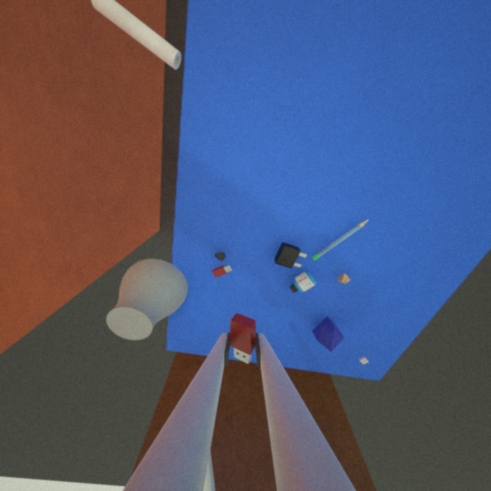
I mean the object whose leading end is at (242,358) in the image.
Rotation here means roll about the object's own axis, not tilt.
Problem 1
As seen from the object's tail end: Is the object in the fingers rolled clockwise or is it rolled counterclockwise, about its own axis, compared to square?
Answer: Clockwise
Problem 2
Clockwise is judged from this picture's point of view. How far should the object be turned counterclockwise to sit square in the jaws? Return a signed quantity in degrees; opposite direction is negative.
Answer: 27
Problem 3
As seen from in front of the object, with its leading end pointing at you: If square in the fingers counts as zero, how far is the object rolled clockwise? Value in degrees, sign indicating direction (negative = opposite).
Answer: -27
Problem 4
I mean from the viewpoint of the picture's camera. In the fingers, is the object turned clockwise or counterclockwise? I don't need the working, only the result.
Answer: Clockwise
